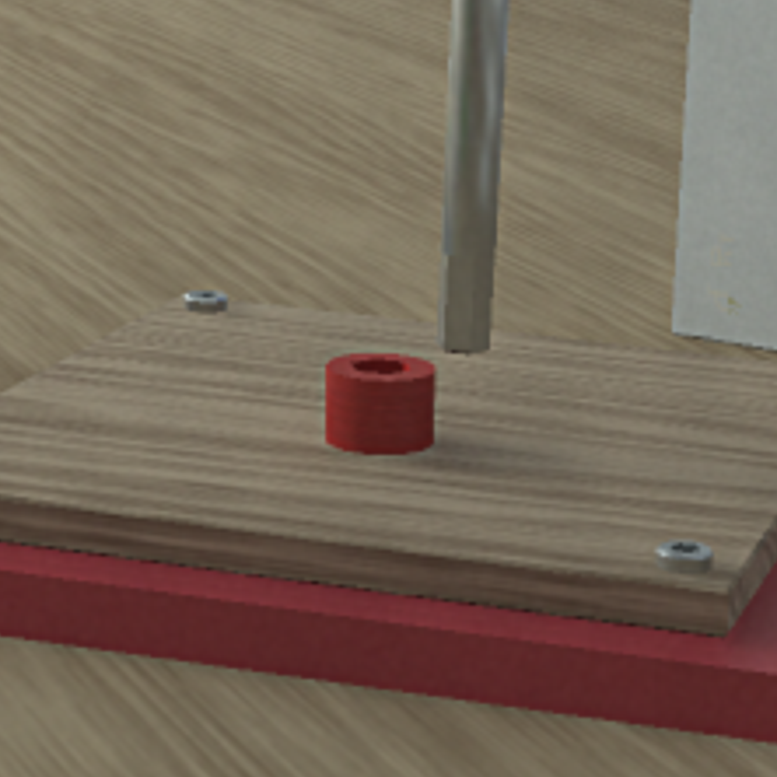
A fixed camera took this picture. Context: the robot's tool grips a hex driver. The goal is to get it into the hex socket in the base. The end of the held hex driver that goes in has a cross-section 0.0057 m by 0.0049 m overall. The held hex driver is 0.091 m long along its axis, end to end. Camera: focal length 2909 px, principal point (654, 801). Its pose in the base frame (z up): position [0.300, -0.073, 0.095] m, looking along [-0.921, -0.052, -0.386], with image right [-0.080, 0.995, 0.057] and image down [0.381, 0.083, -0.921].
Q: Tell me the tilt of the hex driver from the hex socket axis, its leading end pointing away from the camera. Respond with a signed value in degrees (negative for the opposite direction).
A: 0
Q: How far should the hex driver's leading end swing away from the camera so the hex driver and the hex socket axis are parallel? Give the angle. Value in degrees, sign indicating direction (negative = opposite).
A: 0
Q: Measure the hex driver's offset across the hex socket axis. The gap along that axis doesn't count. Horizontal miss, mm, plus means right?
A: 8.3 mm
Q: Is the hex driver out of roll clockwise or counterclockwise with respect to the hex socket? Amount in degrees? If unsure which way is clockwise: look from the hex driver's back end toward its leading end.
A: Unclear from this view: somewhere between 23° clockwise and 7° counterclockwise. I'd look again from closer, or from another side.
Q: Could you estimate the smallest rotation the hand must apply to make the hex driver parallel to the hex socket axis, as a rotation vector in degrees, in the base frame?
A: [1, 1, 0]
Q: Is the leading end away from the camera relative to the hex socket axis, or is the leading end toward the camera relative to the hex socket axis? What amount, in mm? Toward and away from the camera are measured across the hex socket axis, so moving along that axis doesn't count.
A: 0.1 mm away
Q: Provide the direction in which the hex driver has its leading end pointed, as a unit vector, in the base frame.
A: [0.01, -0.02, -1.00]
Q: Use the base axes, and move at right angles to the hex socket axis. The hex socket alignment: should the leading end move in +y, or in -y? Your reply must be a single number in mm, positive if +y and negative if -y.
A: -8.2
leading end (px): (462, 348)
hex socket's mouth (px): (381, 366)
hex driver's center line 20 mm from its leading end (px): (472, 152)
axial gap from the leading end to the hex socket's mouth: 2.1 mm
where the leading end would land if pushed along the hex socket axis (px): (462, 369)
